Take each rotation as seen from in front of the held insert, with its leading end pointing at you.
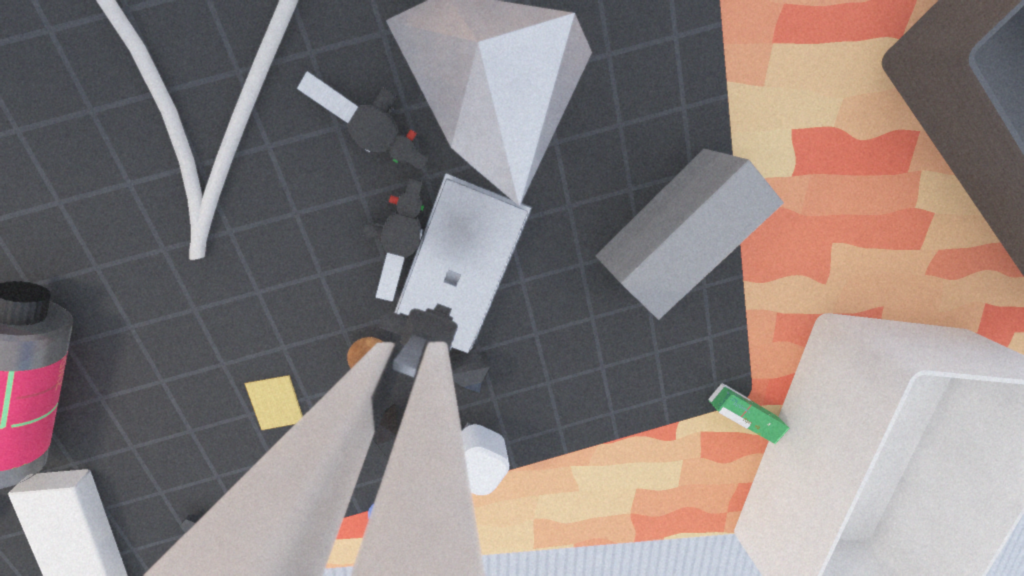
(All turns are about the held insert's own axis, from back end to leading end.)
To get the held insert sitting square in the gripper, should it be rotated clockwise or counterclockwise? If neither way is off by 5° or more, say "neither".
Clockwise
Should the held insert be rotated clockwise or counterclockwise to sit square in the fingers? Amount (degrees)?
Clockwise, 20.2°
